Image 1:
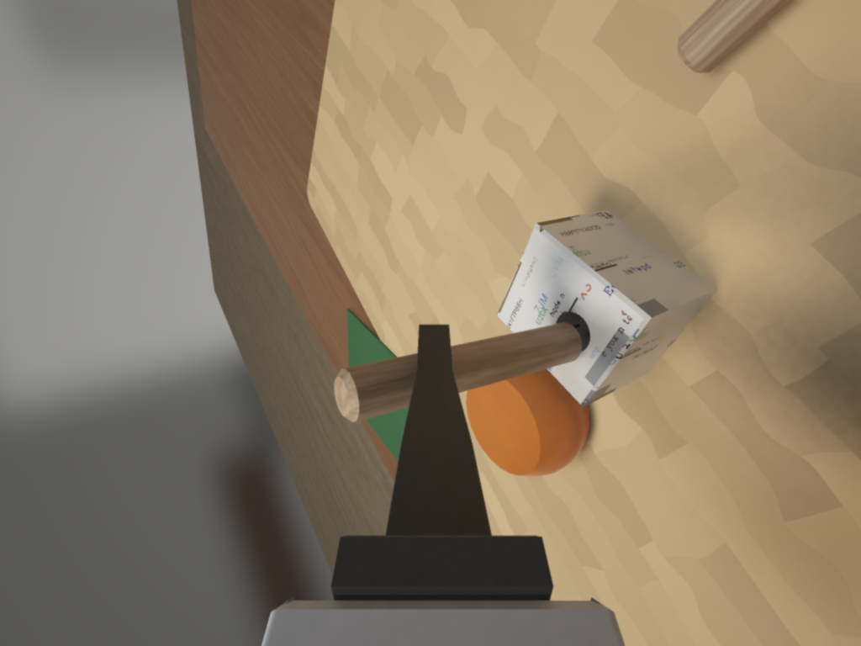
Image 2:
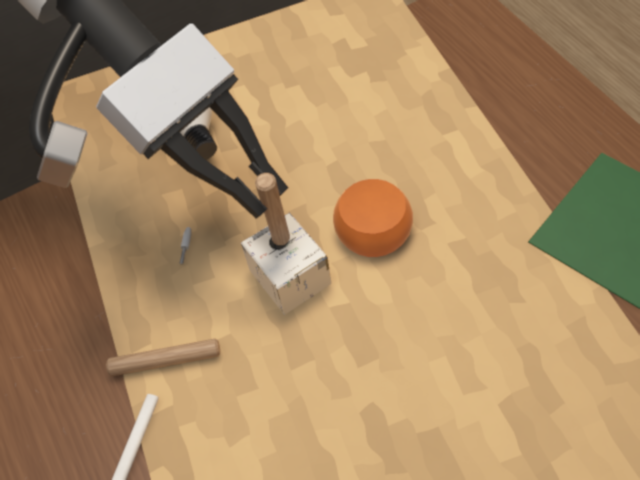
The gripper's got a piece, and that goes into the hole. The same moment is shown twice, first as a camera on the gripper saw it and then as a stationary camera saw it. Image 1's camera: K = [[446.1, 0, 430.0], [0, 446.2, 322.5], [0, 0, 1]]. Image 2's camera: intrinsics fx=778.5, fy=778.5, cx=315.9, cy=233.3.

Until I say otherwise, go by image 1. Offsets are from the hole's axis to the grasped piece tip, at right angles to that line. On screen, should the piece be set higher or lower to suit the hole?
higher
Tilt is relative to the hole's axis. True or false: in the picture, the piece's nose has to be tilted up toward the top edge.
True
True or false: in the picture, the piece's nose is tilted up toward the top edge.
False
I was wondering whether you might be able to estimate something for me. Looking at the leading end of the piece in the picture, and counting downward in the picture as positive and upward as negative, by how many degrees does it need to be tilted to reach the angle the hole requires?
-6°
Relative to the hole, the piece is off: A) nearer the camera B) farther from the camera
B
